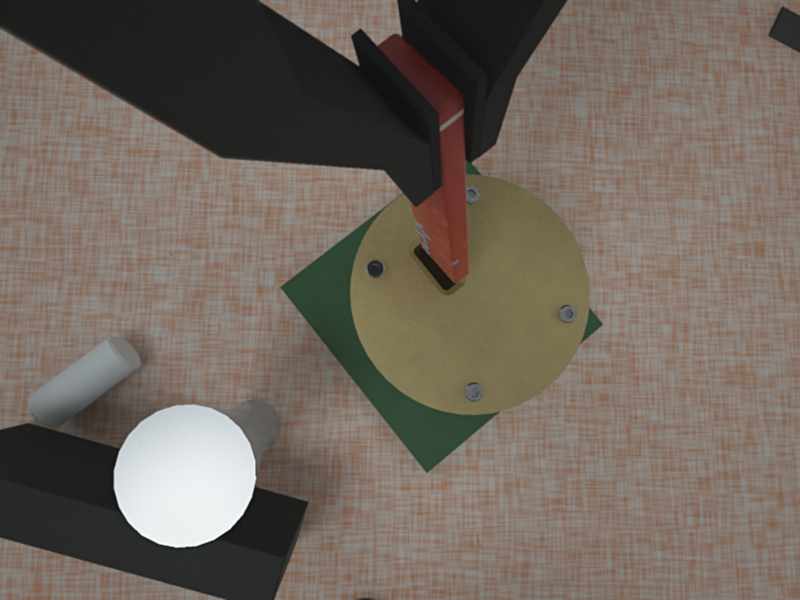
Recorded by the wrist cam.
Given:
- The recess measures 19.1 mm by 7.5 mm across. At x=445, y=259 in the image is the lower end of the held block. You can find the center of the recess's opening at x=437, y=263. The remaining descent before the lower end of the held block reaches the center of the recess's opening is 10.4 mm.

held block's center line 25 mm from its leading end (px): x=440, y=227
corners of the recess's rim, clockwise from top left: x=412, y=249, x=428, y=236, x=463, y=278, x=446, y=292
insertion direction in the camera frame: [-0.05, 0.09, 0.99]
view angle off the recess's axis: 12°
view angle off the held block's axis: 21°
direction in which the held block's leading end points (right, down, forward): [0.15, 0.27, 0.95]
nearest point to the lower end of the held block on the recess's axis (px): x=441, y=258
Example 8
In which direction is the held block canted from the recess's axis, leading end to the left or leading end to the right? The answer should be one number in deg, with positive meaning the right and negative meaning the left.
11
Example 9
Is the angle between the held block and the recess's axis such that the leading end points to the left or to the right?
right
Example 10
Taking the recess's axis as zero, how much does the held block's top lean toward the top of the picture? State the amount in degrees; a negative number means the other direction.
11
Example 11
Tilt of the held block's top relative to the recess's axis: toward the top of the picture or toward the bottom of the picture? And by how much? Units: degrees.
11° up
